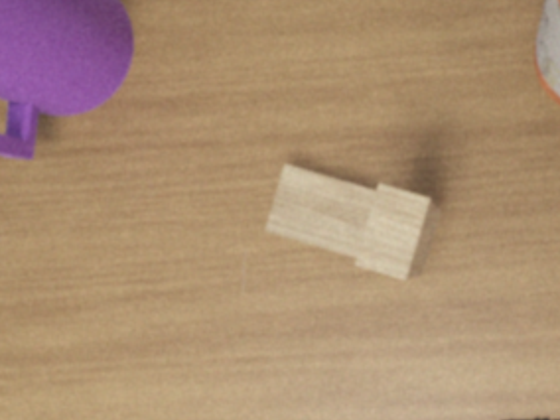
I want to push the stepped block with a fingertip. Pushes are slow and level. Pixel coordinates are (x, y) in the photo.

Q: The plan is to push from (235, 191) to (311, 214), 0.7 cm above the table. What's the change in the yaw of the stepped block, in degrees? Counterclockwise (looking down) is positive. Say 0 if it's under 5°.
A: 0
